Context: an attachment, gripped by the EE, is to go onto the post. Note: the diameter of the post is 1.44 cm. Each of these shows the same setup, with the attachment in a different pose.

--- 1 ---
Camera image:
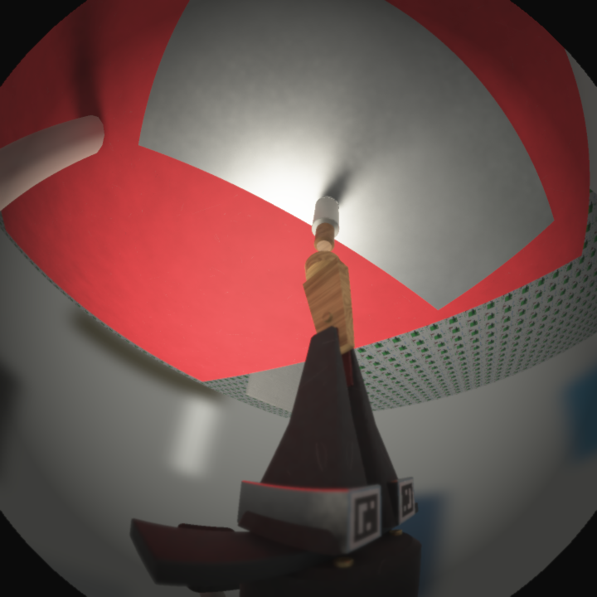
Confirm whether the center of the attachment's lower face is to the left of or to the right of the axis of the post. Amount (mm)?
0 mm
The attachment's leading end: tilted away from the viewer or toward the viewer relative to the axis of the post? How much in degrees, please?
3.5° away
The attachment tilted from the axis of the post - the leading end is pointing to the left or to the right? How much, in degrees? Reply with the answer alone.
9.8° left
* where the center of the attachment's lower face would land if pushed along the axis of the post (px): (324, 246)
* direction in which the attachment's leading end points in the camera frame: [-0.04, -0.72, 0.70]

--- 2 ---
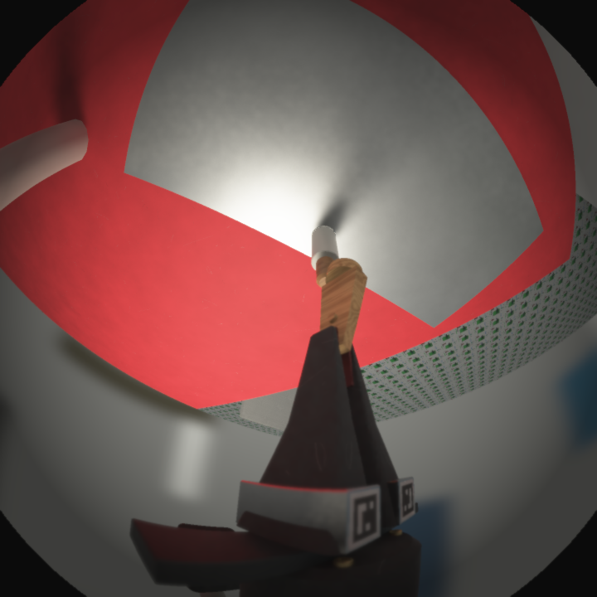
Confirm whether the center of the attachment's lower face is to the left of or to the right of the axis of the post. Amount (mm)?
13 mm right
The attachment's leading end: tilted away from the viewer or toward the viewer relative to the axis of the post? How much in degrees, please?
5.3° away
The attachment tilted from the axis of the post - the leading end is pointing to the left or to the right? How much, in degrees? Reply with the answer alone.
9.6° right
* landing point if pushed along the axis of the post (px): (344, 270)
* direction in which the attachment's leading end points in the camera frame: [0.23, -0.65, 0.73]

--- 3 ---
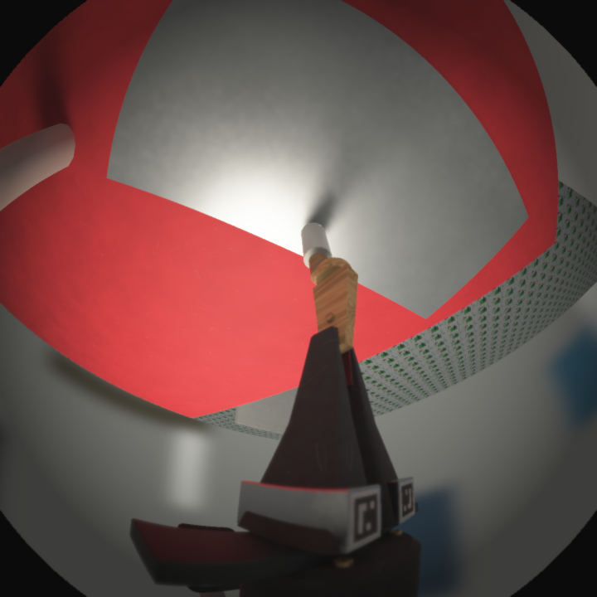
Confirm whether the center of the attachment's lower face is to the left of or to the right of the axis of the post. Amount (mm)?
9 mm right
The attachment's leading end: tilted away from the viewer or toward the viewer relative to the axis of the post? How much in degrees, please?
6.0° away
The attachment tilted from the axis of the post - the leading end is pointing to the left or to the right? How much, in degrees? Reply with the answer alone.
7.0° right
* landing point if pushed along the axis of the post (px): (334, 270)
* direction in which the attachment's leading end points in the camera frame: [0.10, -0.65, 0.75]

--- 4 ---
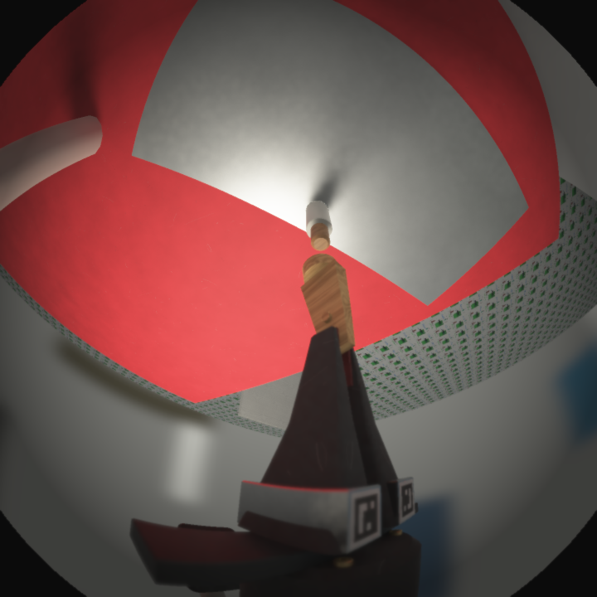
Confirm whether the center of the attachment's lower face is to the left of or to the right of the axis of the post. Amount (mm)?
2 mm left
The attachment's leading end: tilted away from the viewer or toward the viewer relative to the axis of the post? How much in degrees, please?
0.6° away
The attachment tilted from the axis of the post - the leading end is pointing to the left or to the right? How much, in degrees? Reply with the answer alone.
5.7° left
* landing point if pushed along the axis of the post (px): (318, 245)
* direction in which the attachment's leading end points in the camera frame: [-0.07, -0.68, 0.73]

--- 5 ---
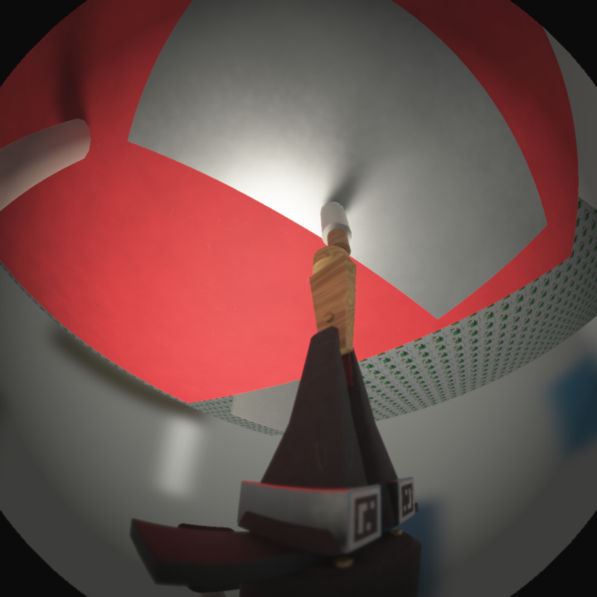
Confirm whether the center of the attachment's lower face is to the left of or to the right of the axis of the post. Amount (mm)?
6 mm left
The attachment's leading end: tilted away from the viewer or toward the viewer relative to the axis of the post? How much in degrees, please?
6.1° toward
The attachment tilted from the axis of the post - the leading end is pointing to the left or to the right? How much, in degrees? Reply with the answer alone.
1.5° right
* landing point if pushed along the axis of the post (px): (330, 255)
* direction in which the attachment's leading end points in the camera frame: [0.05, -0.78, 0.62]

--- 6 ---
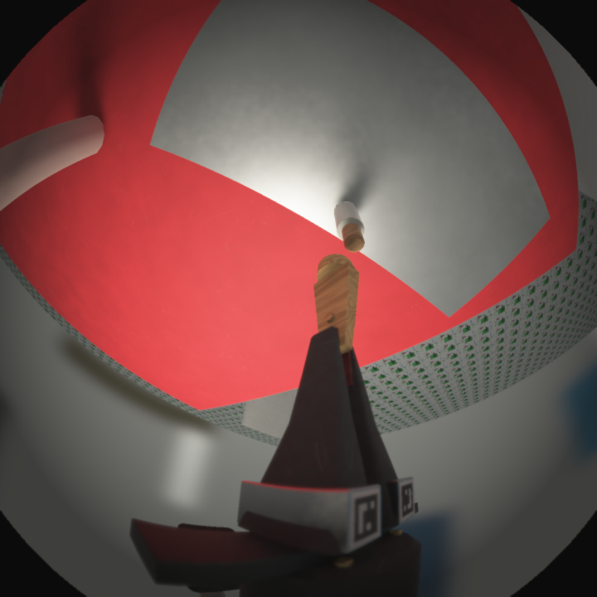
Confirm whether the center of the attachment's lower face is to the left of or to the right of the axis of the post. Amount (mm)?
15 mm left
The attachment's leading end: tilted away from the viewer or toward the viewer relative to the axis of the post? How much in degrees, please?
1.4° toward
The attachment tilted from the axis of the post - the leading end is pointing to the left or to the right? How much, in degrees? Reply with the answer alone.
2.6° right
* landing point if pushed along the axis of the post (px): (334, 255)
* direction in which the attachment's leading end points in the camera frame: [0.11, -0.69, 0.72]

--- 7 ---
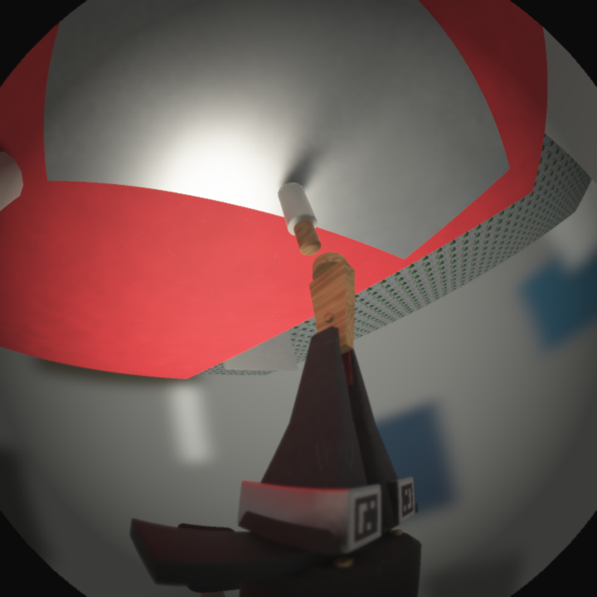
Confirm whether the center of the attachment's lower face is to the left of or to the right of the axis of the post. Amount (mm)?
8 mm right
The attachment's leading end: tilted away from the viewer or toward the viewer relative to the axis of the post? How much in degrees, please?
21.7° away
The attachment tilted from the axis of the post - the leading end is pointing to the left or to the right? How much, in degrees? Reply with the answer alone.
9.7° right
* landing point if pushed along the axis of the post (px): (324, 251)
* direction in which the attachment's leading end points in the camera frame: [0.05, -0.71, 0.71]

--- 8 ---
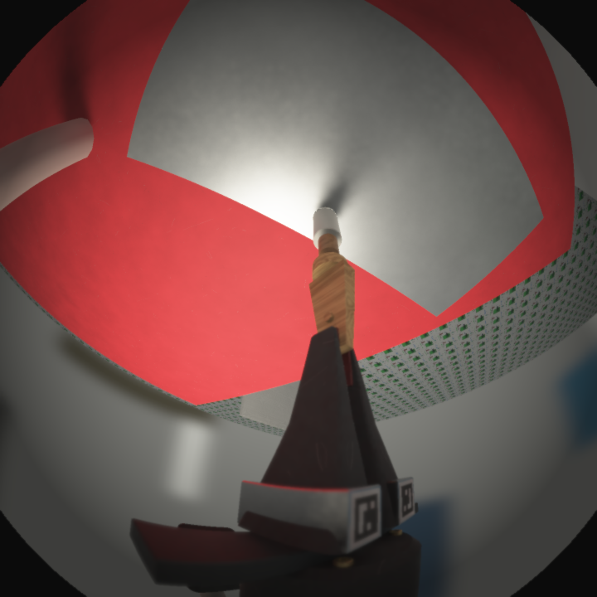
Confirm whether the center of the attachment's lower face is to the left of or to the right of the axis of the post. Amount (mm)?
0 mm
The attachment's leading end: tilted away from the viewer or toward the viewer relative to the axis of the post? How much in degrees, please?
0.0°
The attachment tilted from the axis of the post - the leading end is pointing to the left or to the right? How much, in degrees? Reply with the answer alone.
0.0°
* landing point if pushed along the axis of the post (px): (329, 258)
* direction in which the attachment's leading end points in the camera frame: [0.05, -0.71, 0.71]
